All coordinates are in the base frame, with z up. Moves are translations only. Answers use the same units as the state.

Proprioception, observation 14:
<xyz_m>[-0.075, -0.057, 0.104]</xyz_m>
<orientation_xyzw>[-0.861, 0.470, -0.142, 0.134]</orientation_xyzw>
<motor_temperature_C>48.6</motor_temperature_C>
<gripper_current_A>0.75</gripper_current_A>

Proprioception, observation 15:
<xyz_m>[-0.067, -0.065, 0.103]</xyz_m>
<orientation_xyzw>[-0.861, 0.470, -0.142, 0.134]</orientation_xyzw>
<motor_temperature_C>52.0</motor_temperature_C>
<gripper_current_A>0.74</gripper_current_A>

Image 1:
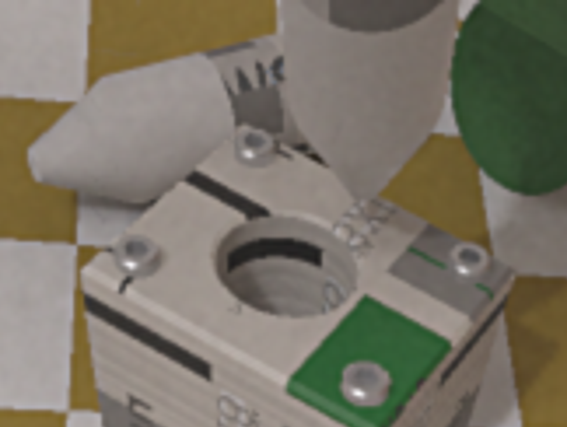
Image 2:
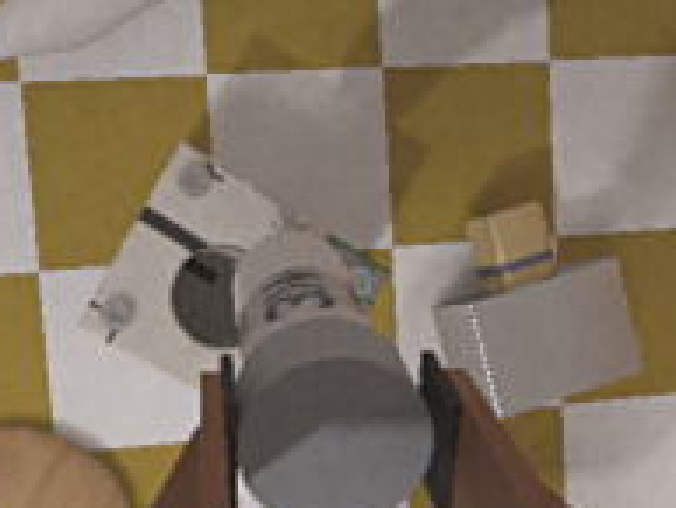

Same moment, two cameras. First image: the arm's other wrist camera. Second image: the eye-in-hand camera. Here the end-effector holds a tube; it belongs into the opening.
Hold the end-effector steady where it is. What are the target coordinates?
[-0.067, -0.065, 0.103]

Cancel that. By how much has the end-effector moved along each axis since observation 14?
[0.008, -0.008, -0.001]
